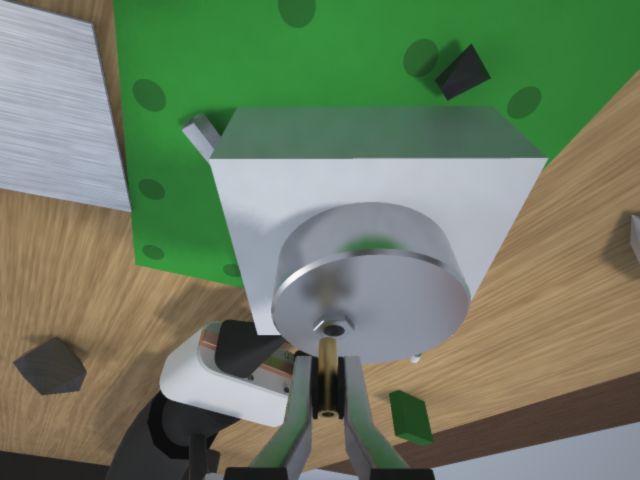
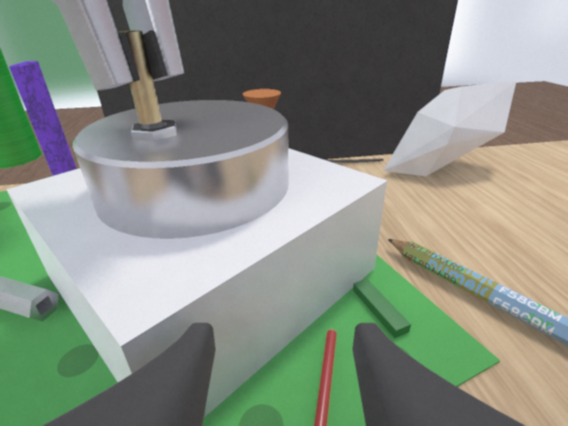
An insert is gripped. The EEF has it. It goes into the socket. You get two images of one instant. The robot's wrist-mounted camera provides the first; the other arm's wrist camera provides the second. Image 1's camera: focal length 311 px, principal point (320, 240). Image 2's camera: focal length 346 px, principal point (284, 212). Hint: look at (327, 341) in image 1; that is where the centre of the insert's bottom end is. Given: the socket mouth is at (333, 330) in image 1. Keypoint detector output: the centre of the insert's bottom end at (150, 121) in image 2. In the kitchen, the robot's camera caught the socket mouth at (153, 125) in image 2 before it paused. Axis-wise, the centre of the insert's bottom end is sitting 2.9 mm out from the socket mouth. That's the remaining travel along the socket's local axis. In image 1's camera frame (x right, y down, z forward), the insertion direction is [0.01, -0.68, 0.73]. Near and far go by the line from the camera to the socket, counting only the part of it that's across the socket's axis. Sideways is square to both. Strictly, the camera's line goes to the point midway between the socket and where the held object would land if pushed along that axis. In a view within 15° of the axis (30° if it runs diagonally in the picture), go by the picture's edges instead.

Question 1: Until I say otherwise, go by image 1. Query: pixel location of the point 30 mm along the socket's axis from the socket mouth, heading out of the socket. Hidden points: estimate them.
(335, 403)
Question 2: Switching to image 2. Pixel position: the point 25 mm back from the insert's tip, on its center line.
(133, 47)
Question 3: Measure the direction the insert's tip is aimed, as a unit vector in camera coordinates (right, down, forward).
[0.04, 0.86, 0.51]
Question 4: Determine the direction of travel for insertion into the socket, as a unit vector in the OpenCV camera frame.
[0.02, 0.86, 0.52]
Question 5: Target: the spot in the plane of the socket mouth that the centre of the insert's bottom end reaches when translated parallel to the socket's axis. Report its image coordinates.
(152, 128)
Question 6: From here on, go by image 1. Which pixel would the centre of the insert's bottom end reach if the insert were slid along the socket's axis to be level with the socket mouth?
(327, 335)
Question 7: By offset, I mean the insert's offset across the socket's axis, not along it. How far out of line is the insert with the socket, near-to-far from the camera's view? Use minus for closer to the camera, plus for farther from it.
+4.1 mm
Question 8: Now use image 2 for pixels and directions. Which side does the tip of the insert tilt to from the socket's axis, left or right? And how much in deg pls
Right, 1°
